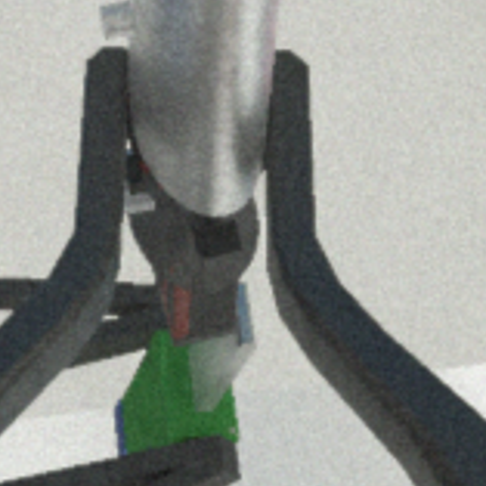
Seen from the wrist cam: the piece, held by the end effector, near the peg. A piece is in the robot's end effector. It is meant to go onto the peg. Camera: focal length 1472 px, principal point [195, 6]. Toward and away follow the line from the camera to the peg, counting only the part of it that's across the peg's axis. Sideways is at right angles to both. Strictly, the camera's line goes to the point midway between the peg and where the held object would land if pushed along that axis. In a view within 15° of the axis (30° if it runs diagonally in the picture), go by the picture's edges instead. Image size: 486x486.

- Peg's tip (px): [243, 313]
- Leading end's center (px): [189, 290]
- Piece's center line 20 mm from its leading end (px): [193, 194]
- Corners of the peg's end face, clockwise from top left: [234, 284], [243, 283], [252, 342], [243, 343]
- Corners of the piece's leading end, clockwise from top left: [145, 247], [205, 233], [235, 334], [173, 349]
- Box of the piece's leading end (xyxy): [145, 233, 235, 349]
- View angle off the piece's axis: 26°
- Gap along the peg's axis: 1 mm
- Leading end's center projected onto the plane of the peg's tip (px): [187, 294]

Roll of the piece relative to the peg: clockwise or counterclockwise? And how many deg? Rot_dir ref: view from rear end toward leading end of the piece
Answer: 7° counterclockwise

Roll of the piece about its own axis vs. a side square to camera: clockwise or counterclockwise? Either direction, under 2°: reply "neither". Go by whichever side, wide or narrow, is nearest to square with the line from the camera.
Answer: Counterclockwise

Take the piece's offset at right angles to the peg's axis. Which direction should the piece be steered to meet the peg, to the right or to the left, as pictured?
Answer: It should be steered to the right.

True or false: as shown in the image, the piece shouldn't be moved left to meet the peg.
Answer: True

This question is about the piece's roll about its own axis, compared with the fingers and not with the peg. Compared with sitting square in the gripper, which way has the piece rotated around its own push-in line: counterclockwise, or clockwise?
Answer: It has rotated counterclockwise, by 16 degrees.

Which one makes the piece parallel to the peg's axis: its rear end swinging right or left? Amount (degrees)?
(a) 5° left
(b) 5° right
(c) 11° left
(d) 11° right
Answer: d

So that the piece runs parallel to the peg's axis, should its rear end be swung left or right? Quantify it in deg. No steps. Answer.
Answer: 11° right
